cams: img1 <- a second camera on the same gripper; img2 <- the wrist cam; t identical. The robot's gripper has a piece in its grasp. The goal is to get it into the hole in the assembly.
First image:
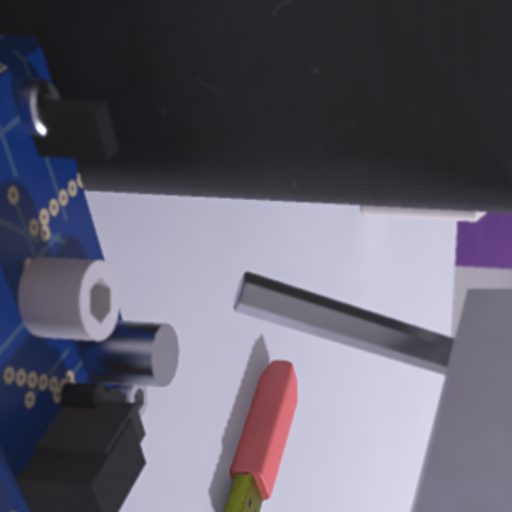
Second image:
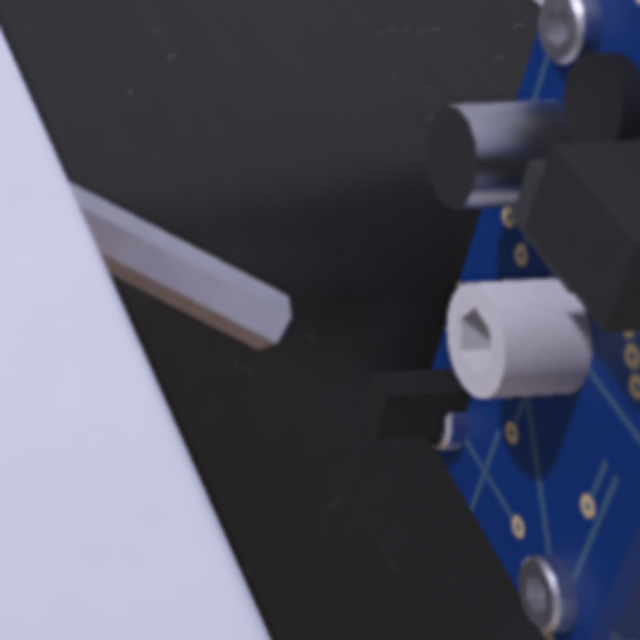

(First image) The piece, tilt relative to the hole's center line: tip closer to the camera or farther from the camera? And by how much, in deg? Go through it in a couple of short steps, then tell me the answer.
If it were straight, the piece would be seen about 70° from end-on
It's seen about 96° from end-on
Its tail end leans 96 - 70 = 26° farther from the camera, so its tip points closer to the camera
Final answer: 26° closer
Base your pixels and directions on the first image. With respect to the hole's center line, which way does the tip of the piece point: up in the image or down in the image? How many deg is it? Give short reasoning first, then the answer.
Tip at (238, 290)
20 mm back along its center line: (404, 342)
If it were straight, that would be at (417, 301)
The difference has a component of 43.2 px down in the image
At about 8.79 px/mm, that's 43.2 / 8.79 = 4.9 mm
Its tail end leans asin(4.9 / 20) = 14° that way, so its tip points up in the image
Final answer: 14° up
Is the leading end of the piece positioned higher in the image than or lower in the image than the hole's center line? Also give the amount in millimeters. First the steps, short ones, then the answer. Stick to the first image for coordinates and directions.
Tip at (238, 290), hole at (100, 300)
Gap along the axis ≈ 14.4 mm
Pushed straight in, it lands at (112, 282)
Its miss has a component of 18.3 px up in the image
Scale that way ≈ 9.11 px/mm
Offset = 18.3 / 9.11 = 2.0 mm
Final answer: 2.0 mm higher
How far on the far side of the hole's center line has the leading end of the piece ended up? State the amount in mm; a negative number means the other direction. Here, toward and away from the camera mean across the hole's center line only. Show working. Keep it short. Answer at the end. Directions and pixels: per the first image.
The first image: tip at (238, 290), hole at (100, 300)
The second image: tip at (276, 324), hole at (475, 340)
Let g be the gap along the axis, d the offset away from the first image's camera, and s the offset downward in the first image
s ≈ -2.0 mm
In the first image it looks 14.0 mm out along the axis: 0.89 g + 0.46 d = 14.0
In the second image it looks -2.0 mm across the axis (down is positive): -0.98 d - 0.21 s = -2.0
Solving: g = 14.5 mm, d = 2.5 mm
Final answer: +2.5
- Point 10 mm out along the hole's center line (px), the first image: (189, 306)
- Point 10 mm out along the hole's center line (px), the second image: (348, 347)
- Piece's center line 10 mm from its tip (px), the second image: (166, 267)
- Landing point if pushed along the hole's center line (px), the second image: (456, 314)
